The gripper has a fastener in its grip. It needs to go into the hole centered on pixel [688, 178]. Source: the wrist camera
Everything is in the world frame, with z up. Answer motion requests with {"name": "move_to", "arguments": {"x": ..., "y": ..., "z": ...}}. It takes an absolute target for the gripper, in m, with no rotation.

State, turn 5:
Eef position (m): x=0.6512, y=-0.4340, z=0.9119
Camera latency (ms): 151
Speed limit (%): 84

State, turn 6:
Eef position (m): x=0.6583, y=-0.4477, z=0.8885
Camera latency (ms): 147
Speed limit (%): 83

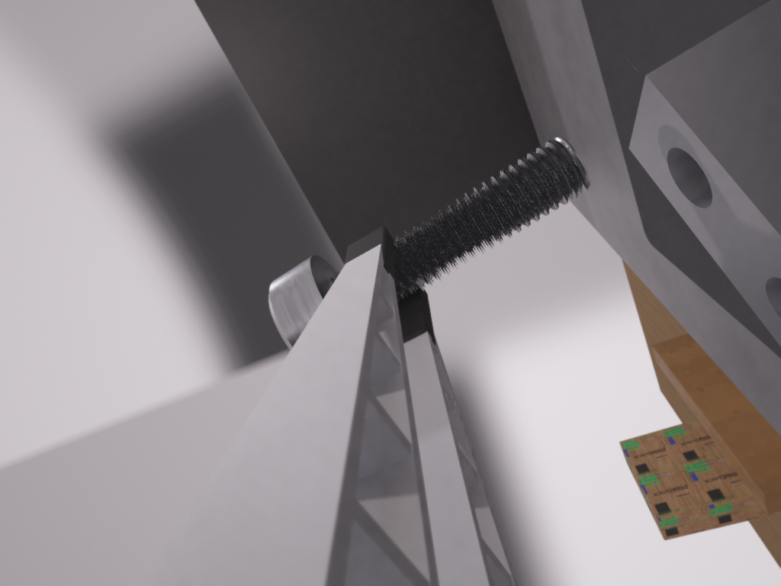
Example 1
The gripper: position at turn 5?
x=0.6512, y=-0.4340, z=0.9119

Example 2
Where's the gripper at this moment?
x=0.6583, y=-0.4477, z=0.8885

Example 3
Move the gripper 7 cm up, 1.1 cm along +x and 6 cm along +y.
{"name": "move_to", "arguments": {"x": 0.6693, "y": -0.3877, "z": 0.9585}}
